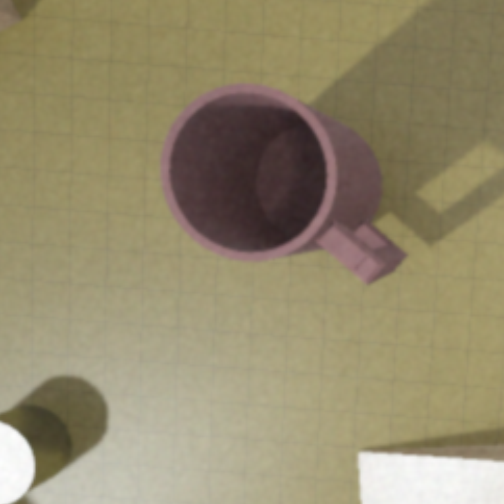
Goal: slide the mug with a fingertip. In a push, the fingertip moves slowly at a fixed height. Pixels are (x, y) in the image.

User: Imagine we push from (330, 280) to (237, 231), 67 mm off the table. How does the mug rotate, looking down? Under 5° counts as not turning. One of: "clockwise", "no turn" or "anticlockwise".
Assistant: clockwise

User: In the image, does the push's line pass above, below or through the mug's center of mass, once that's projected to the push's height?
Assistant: Below it

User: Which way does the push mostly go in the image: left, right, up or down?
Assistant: left
